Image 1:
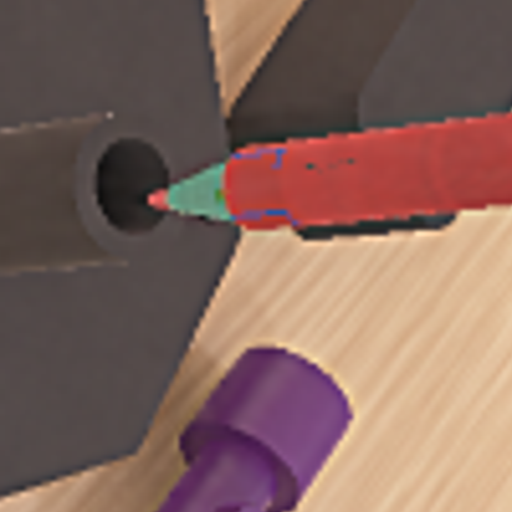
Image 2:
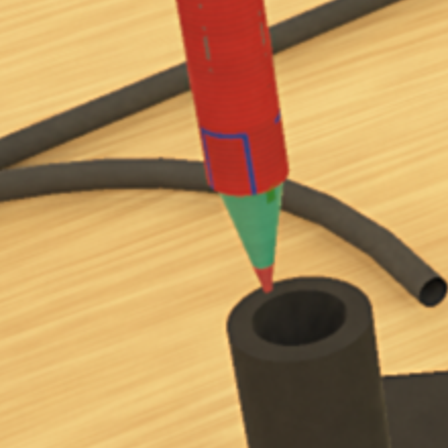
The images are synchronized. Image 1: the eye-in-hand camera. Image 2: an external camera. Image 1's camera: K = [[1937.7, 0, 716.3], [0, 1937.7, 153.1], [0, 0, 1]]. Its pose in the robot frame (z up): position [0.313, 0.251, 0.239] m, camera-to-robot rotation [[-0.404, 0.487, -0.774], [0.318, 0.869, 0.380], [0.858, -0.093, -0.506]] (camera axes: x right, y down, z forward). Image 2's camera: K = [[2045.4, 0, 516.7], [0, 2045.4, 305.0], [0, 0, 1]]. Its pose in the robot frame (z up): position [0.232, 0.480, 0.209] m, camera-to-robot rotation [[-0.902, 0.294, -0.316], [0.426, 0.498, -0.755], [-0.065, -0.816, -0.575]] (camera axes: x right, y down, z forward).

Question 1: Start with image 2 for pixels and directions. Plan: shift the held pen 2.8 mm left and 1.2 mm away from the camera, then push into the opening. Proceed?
No. That move goes the wrong way. Move the held pen 2.8 mm right and 1.2 mm away from the camera. Then guide it straight in.
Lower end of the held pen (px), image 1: (150, 200)
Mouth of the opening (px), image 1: (133, 186)
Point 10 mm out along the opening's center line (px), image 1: (204, 177)
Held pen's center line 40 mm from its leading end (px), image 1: (469, 164)
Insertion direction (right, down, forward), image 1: [-0.86, 0.09, 0.51]
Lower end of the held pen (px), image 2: (267, 289)
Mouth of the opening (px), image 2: (299, 317)
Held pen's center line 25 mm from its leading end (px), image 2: (232, 74)
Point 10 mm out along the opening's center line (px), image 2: (287, 237)
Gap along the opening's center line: 4.8 mm
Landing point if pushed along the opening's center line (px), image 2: (273, 328)
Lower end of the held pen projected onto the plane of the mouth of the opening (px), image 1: (116, 204)
